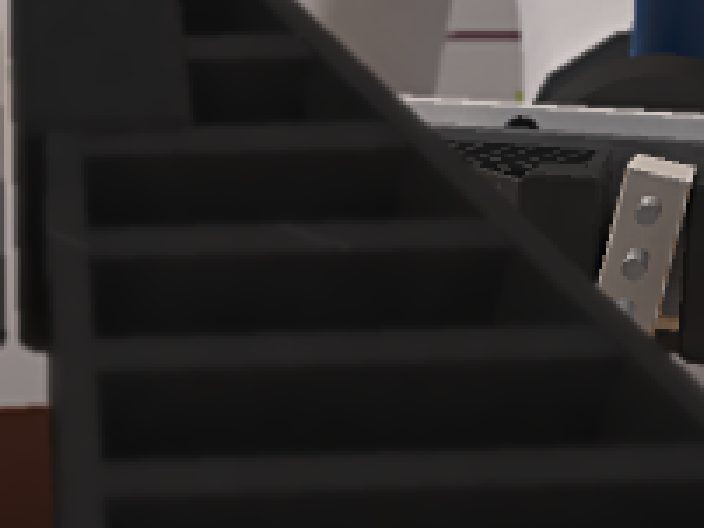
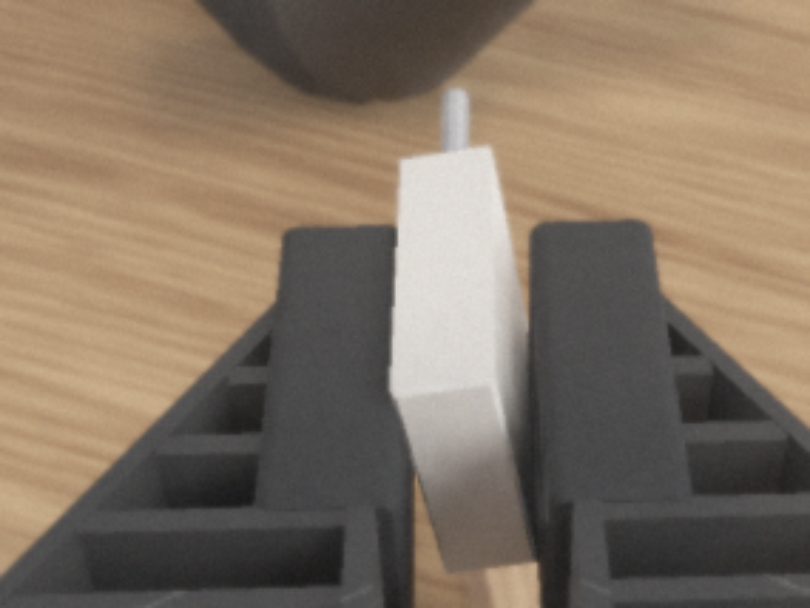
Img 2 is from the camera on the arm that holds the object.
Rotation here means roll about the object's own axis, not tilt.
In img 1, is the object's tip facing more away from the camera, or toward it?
Toward
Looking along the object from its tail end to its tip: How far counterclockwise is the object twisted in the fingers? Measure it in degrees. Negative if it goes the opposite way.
9.6
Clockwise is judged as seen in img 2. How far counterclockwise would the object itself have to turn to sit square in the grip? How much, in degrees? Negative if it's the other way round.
-9.6
